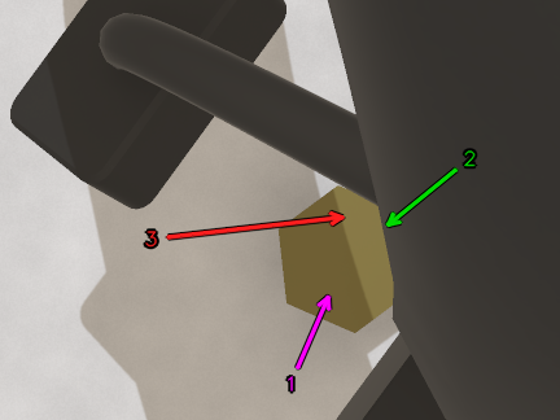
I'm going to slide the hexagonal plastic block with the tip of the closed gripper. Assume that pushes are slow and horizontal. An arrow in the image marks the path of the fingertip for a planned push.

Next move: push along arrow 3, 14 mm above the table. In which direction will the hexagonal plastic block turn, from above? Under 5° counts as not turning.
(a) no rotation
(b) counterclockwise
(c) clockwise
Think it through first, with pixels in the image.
The push goes from (168, 237) to (341, 217).
In the image, it goes mostly right.
The center of mass is at (346, 259).
The push's line passes above the center of mass.
Pushing right, above the center of mass, turns it clockwise.
Answer: c
